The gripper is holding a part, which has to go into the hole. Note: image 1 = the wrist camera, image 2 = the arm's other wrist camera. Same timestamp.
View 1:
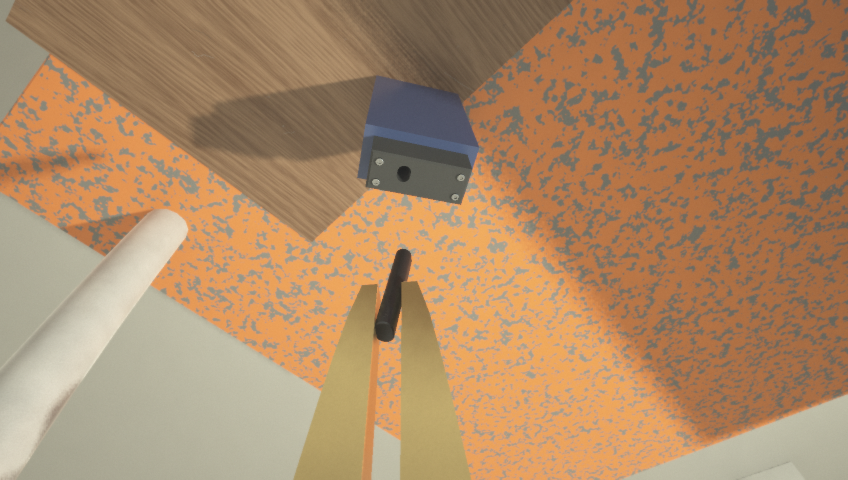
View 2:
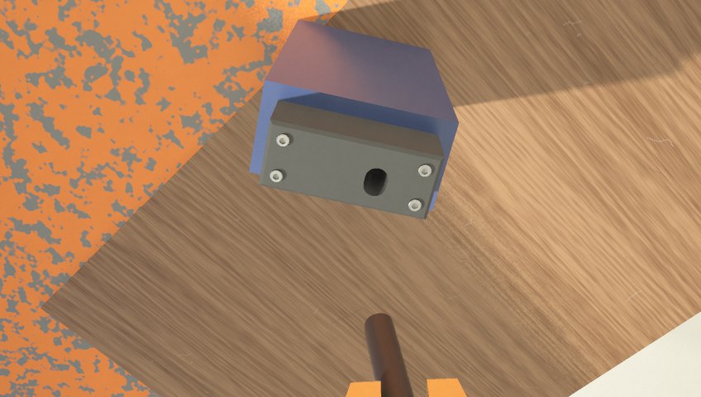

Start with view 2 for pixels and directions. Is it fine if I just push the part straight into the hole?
No. Tilt the part's tail end 8 degrees to the left and 3 degrees toward the viewer, pivoting on its leading end. Turn it 17 degrees clockwise, as seen from its tail end. Then guide it straight in.
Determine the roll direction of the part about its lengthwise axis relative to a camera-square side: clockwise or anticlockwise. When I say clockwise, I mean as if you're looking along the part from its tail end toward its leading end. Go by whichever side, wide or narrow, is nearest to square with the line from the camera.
Clockwise
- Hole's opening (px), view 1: (403, 174)
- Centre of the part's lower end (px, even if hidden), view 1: (404, 257)
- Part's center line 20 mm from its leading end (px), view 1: (396, 286)
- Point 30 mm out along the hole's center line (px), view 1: (403, 199)
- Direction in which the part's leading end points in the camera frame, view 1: [0.11, -0.52, 0.85]
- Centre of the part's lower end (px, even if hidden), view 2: (378, 328)
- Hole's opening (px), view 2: (375, 182)
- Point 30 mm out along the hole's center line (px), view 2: (376, 223)
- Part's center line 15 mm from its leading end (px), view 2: (390, 374)
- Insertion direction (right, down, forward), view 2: [0.02, -0.42, 0.91]
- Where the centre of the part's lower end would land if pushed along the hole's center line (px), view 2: (375, 183)
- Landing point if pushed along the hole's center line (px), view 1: (403, 173)
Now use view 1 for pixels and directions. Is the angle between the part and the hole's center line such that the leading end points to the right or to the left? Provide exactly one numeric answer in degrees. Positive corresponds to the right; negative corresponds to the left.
8
